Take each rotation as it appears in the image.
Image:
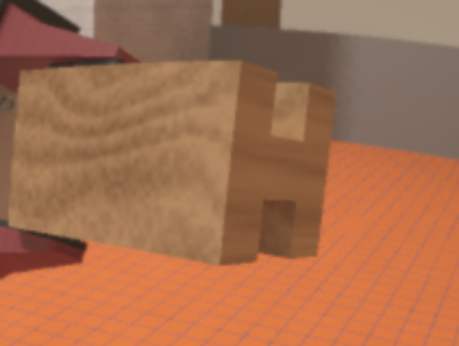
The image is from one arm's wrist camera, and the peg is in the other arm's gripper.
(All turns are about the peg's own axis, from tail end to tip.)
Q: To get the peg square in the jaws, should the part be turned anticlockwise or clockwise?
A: clockwise
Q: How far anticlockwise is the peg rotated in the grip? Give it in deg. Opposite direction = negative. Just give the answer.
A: +18
